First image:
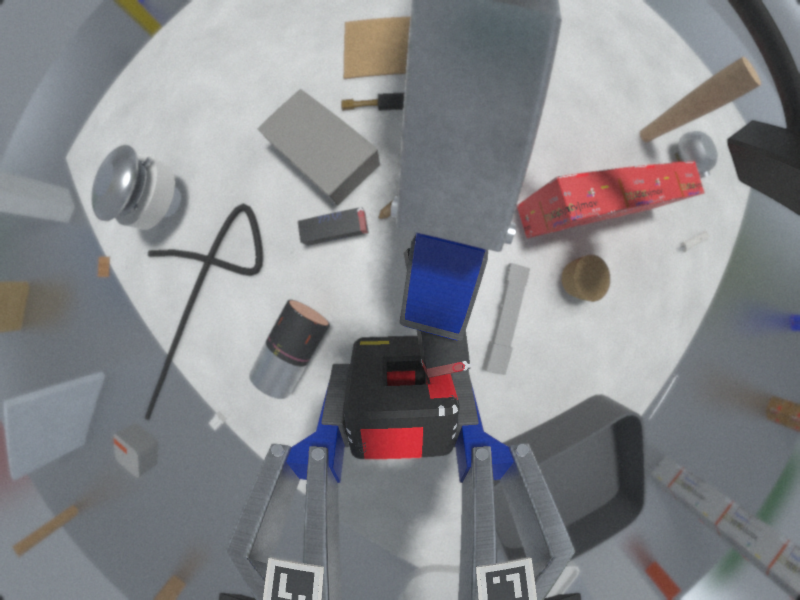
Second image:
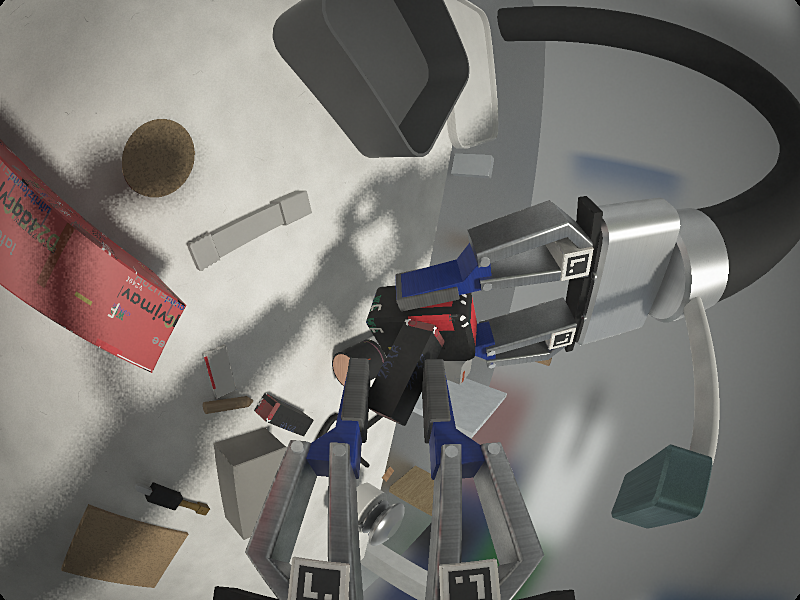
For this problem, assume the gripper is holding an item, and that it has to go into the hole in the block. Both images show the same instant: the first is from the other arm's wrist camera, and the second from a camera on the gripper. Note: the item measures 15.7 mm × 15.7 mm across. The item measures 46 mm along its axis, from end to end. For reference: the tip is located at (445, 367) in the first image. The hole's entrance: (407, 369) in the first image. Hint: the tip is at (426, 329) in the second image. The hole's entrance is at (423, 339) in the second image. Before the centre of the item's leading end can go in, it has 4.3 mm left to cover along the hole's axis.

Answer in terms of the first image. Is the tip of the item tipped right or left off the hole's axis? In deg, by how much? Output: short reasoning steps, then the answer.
Tip at (445, 367)
10 mm back along its center line: (441, 342)
If it were straight, that would be at (447, 345)
The difference has a component of 5.0 px left
At about 2.72 px/mm, that's 5.0 / 2.72 = 1.8 mm
Its back end leans asin(1.8 / 10) = 10° that way, so its tip points right
Answer: 10° right
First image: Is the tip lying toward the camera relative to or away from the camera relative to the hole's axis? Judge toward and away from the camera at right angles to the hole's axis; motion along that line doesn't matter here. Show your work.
The first image: tip at (445, 367), hole at (407, 369)
The second image: tip at (426, 329), hole at (423, 339)
Let g be the gap along the axis, d the offset away from the first image's camera, and s the offset to the right in the first image
s ≈ 14.6 mm
In the first image it looks 0.7 mm out along the axis: 0.8 g + 0.59 d - 0.04 s = 0.7
In the second image it looks 0.4 mm across the axis (right is positive): -0.98 d - 0.22 s = 0.4
Solving: g = 4.3 mm, d = -3.7 mm
Answer: Toward
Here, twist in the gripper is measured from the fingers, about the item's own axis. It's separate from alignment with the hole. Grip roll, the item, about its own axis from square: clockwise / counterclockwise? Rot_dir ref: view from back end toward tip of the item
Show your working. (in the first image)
Across its tip, its midline runs from (426, 371) to (463, 363)
Square in the fingers, that would run from (426, 368) to (464, 366)
So it's rolled about 26° counterclockwise
Answer: Counterclockwise
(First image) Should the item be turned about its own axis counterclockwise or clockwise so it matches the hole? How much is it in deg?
3° clockwise
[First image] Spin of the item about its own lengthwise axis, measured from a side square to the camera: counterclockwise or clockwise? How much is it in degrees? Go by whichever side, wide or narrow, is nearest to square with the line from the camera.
9° counterclockwise
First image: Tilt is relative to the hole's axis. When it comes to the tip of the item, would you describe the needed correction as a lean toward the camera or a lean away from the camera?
Away
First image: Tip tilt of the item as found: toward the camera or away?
As found, the tip is tilted 17° toward the camera.
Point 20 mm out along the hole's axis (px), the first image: (407, 325)
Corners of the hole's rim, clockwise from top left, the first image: (386, 358), (425, 357), (430, 381), (386, 383)
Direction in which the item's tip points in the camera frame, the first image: [0.17, 0.98, 0.10]
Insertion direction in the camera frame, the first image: [0.01, 0.92, 0.40]
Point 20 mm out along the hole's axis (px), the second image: (417, 372)
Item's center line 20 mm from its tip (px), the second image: (408, 366)
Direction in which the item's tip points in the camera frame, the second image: [0.43, -0.81, 0.40]
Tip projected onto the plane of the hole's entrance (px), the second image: (427, 322)
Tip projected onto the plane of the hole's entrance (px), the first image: (444, 376)
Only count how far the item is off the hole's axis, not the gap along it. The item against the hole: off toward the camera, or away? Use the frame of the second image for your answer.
toward the camera
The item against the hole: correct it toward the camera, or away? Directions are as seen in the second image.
away
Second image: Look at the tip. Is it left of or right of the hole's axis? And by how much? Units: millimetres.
0.4 mm right
